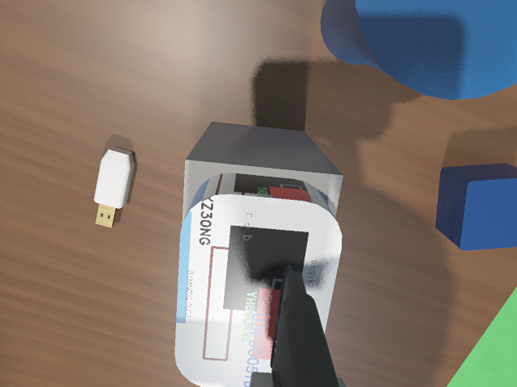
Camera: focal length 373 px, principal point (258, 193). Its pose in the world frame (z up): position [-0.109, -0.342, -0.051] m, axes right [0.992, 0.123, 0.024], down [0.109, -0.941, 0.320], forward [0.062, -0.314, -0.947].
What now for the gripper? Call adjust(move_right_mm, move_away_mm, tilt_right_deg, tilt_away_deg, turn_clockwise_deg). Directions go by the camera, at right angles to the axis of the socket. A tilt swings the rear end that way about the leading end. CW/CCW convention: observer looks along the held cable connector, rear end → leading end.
adjust(-0.1, 0.0, 0, 0, 0)
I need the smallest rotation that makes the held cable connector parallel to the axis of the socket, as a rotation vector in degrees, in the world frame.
[0, 0, 0]
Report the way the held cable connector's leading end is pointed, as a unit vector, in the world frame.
[0.00, 0.01, -1.00]
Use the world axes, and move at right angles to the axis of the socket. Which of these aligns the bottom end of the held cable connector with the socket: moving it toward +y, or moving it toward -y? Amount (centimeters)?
0.00 cm
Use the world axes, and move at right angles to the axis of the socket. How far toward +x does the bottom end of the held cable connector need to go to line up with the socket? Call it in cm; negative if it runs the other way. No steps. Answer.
-0.01
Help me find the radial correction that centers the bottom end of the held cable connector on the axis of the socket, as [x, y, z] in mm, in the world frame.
[-0.1, 0.0, 0.0]
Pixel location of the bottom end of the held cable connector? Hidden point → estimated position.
(286, 326)
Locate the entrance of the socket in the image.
(284, 320)
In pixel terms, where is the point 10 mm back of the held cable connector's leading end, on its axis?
(290, 354)
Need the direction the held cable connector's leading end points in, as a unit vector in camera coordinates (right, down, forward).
[-0.03, -0.33, 0.95]
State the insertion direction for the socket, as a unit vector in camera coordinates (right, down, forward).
[-0.02, -0.32, 0.95]
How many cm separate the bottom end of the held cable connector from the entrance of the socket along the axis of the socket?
0.26 cm
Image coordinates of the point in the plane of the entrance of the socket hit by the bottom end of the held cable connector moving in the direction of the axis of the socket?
(285, 320)
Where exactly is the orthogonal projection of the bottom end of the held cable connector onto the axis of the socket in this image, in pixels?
(285, 326)
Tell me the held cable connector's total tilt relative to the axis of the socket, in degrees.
0
